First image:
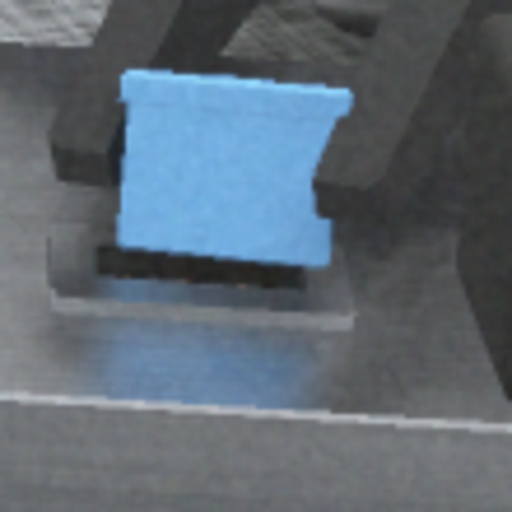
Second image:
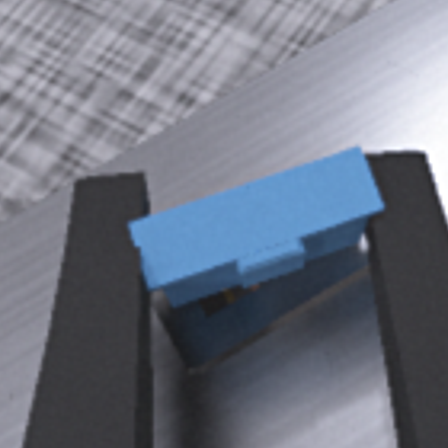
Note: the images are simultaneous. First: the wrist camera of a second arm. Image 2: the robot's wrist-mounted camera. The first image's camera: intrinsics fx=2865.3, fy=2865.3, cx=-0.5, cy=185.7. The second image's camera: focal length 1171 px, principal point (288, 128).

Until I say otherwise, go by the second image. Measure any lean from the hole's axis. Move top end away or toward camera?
away
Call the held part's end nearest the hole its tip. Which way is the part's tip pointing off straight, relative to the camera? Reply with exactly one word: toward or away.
away
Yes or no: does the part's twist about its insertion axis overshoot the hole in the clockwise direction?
Yes
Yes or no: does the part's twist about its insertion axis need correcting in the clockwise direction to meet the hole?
No
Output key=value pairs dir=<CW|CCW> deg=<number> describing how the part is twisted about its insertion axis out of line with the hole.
dir=CW deg=12
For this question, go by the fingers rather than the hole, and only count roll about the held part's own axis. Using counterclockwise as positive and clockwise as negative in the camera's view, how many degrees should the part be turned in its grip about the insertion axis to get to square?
-14°
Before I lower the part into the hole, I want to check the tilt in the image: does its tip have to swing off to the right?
Yes
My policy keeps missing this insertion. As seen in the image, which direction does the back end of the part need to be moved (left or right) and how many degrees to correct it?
Left, 3 degrees
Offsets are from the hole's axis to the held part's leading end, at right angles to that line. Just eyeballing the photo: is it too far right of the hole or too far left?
It's too far left.
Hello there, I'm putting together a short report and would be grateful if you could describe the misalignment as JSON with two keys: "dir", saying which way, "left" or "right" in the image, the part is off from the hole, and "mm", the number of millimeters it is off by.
{"dir": "left", "mm": 1.9}
